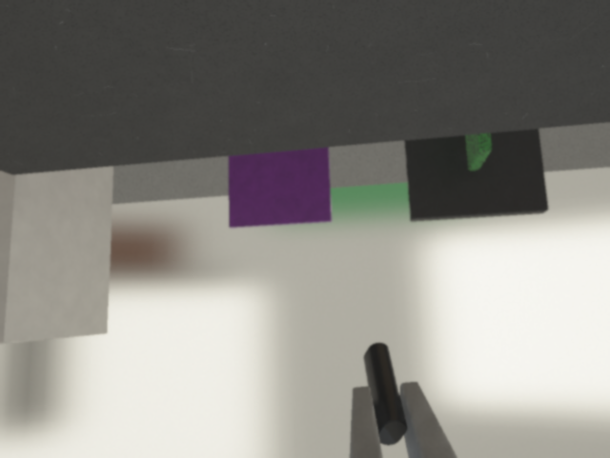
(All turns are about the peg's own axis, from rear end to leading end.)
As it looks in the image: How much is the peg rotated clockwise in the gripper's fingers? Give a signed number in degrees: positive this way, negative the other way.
27.7
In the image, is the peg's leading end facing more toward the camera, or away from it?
Away
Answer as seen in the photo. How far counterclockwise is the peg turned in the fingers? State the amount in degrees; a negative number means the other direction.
-27.7
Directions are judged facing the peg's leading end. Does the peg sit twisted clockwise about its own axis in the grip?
No
